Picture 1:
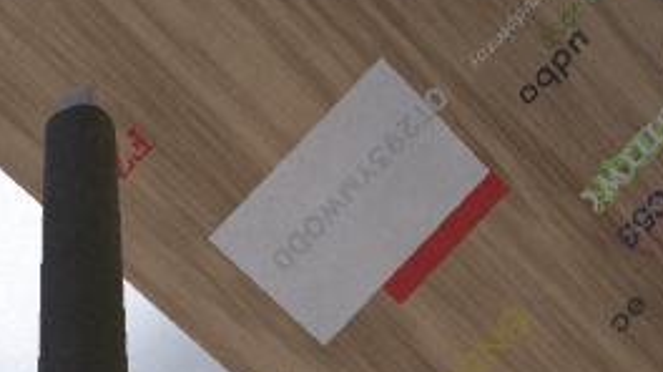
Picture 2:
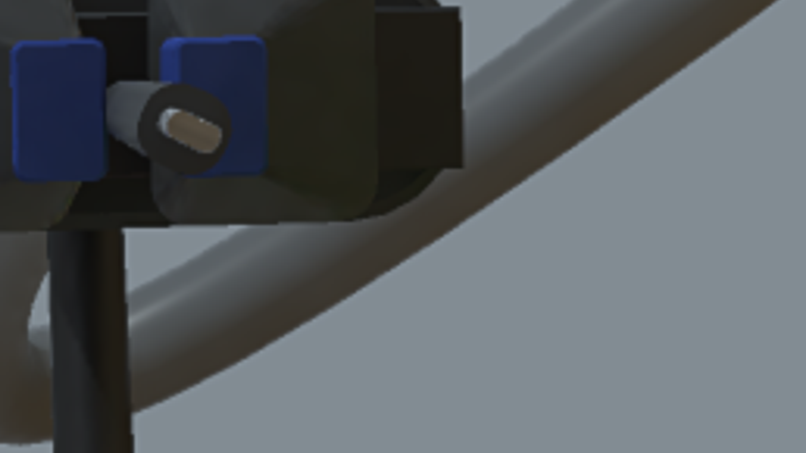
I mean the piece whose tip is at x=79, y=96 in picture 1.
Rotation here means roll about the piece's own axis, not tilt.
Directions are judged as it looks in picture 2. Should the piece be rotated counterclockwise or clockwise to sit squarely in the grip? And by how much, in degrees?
Counterclockwise, 26 degrees

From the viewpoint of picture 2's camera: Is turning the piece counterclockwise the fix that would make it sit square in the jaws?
Yes

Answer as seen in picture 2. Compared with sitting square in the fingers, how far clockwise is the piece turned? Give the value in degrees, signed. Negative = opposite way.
26

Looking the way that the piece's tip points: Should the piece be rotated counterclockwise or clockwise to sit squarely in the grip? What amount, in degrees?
Clockwise, 26 degrees
